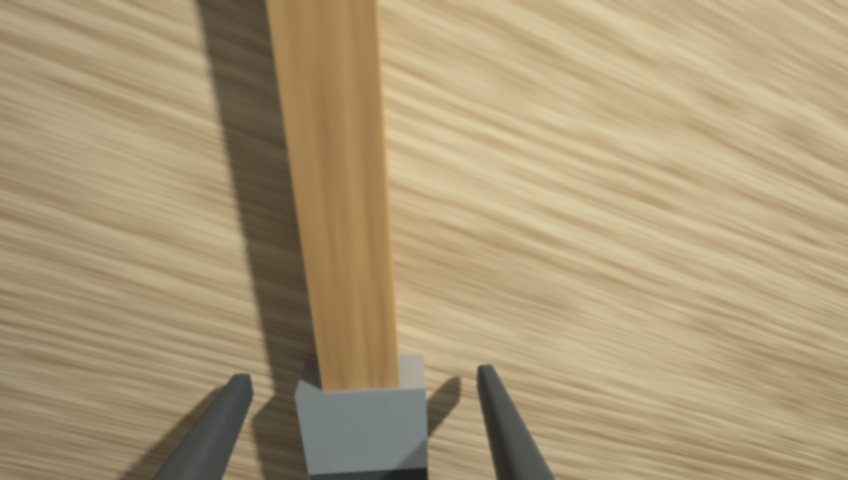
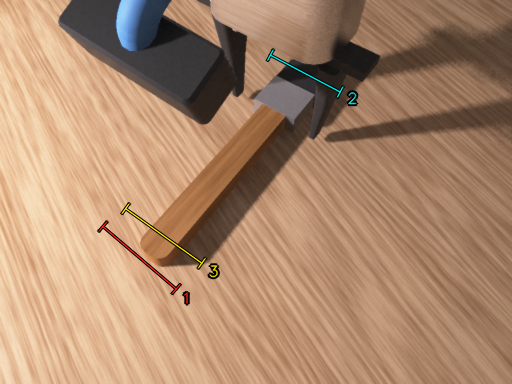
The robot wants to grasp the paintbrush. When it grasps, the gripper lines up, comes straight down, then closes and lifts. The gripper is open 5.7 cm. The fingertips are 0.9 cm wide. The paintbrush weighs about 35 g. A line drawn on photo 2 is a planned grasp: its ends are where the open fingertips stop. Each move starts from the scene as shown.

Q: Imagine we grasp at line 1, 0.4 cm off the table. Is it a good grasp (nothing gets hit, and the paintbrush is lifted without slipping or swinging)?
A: No.

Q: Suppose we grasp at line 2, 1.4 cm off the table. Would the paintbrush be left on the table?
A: Yes.

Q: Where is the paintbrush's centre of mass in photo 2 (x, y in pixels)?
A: (262, 128)
